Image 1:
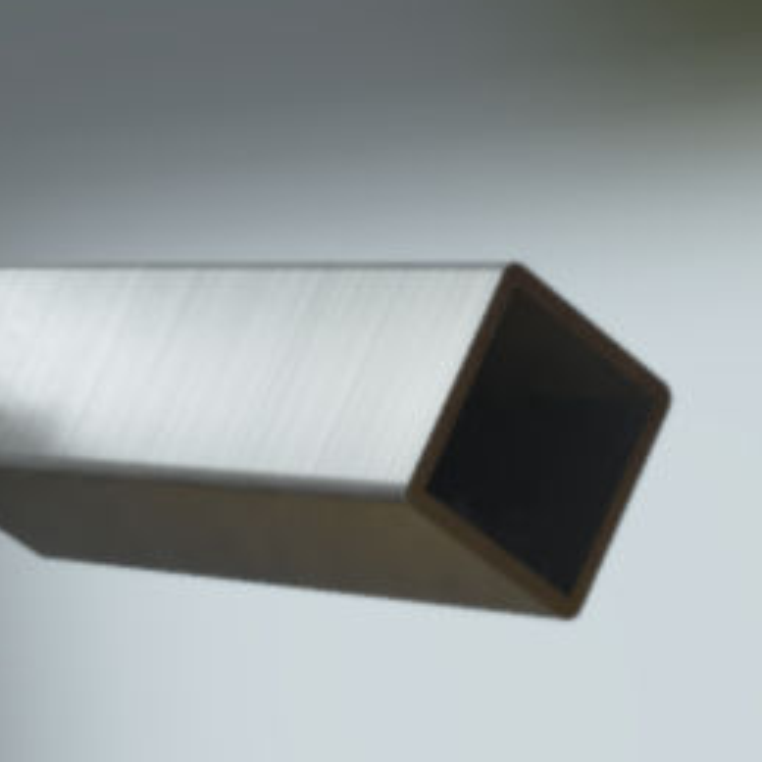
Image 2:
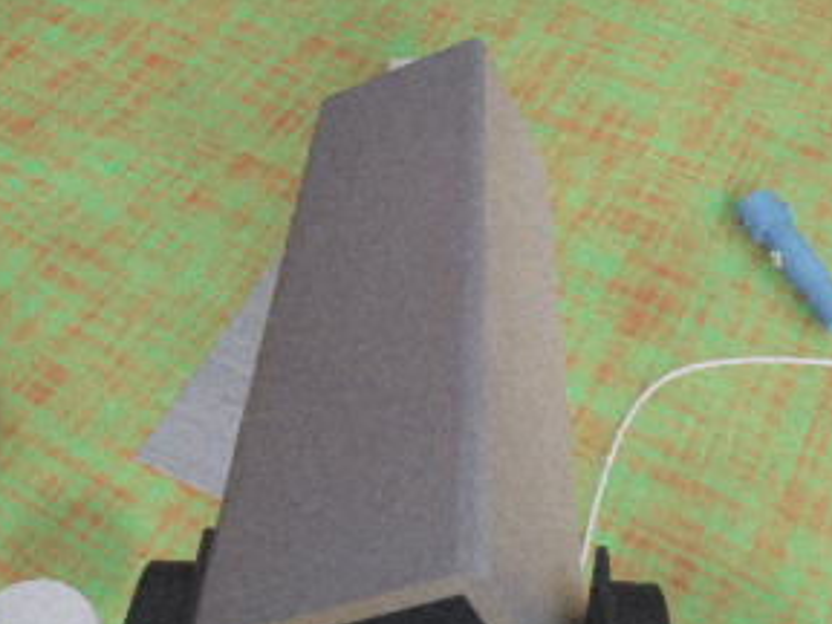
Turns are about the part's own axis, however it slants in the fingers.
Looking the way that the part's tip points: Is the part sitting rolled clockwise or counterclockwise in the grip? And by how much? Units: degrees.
26.3° counterclockwise

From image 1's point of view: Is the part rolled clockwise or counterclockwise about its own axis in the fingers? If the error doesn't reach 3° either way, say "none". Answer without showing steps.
clockwise

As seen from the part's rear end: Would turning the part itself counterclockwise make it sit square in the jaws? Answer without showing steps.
no
